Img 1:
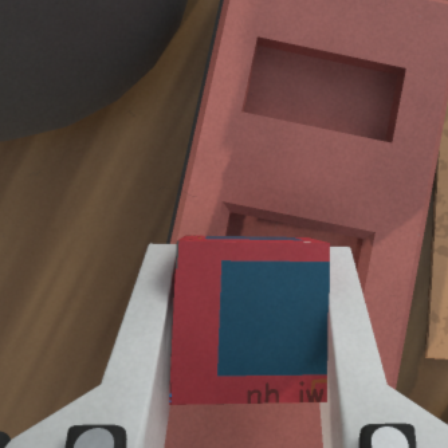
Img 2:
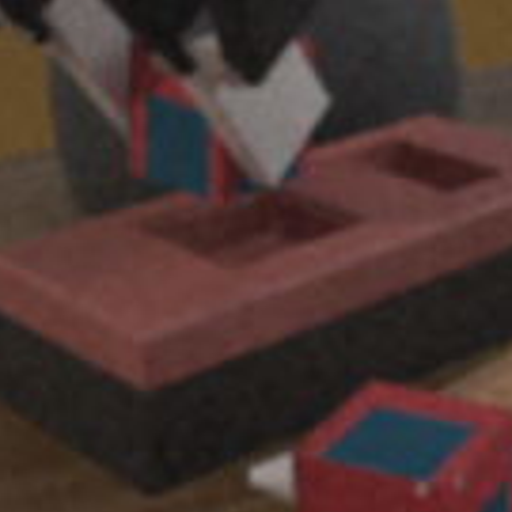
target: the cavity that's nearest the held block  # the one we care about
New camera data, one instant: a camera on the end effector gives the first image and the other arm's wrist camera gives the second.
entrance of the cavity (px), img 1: (283, 295)
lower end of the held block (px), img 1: (245, 299)
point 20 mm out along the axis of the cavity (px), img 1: (286, 315)
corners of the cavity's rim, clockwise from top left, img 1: (229, 212), (364, 239), (338, 378), (199, 352)
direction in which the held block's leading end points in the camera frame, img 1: [-0.13, 0.14, 0.98]
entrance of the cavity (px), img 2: (249, 222)
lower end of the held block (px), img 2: (218, 173)
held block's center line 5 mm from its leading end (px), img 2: (219, 149)
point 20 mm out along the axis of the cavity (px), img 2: (242, 121)
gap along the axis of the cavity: 8.1 mm
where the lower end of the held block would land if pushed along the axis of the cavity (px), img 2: (221, 213)
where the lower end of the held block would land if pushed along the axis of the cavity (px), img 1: (246, 291)
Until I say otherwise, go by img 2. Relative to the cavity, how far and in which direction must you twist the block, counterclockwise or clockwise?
Twist it 10° clockwise.
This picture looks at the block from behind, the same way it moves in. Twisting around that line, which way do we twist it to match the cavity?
Clockwise.
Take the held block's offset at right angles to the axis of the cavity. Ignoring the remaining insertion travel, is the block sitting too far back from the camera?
Yes.
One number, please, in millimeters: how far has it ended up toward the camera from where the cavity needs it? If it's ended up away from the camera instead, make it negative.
-5.9 mm
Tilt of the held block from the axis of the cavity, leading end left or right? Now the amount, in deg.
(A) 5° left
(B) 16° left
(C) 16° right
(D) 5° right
A
